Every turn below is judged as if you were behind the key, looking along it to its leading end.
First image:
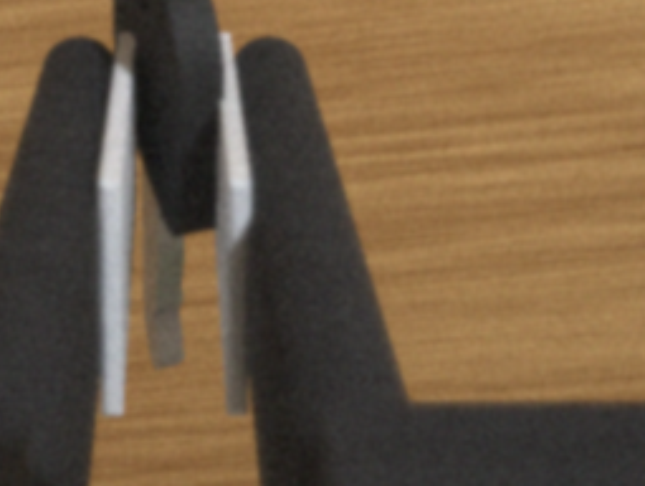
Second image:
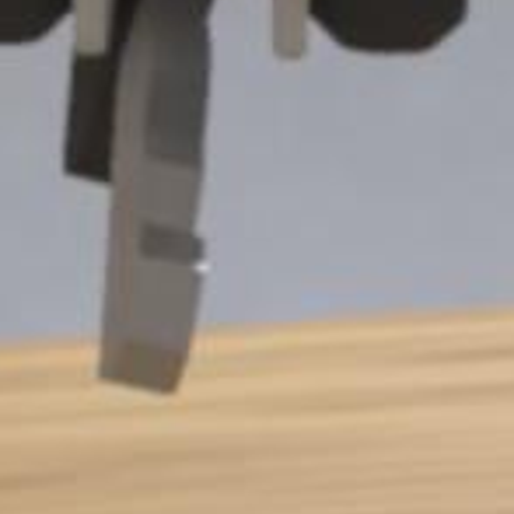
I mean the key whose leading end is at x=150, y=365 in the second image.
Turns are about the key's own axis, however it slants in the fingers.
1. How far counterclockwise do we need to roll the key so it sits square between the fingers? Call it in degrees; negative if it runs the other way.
-15.3

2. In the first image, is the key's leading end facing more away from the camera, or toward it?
away
